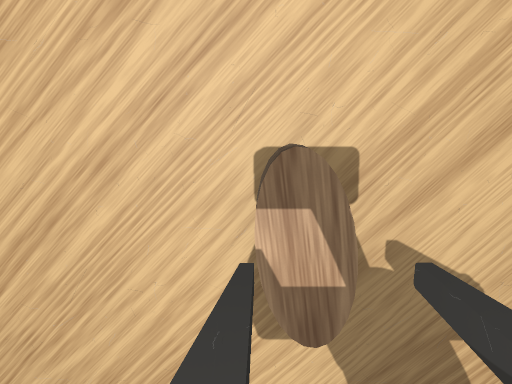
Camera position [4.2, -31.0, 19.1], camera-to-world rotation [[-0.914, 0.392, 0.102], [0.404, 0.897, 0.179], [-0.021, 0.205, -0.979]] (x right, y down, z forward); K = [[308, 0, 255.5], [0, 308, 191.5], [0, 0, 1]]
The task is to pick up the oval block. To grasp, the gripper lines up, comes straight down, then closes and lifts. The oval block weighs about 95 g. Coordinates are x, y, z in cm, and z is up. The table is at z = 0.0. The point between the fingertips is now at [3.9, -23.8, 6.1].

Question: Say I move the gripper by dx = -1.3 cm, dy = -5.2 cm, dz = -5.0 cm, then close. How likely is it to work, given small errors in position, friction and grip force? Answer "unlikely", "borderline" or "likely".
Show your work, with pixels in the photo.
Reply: Open fingertips: [240, 148] and [365, 147]
Their height above the table: 1.1 cm
Way in: clear.
The fingers overlap it by 2.0 cm from their tips.
They meet a corner or a slope.
That's too steep for friction to hold.
Answer: unlikely

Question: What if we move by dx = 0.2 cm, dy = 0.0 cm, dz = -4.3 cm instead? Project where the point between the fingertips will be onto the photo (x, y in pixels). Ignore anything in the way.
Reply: [314, 240]

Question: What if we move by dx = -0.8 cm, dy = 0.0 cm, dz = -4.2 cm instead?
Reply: [330, 235]
